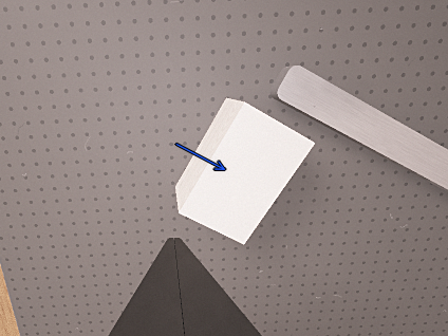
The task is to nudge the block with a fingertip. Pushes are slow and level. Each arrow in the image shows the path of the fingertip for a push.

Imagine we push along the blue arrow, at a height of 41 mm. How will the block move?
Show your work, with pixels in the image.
The push goes from (176, 144) to (224, 169).
In the image, it goes mostly right.
The center of mass is at (234, 168). Projected to the push's height, it's at (241, 176).
The push's line passes through the center of mass.
Pushing right, through the center of mass, slides it with almost no turn.
Answer: It slides along with almost no turn.
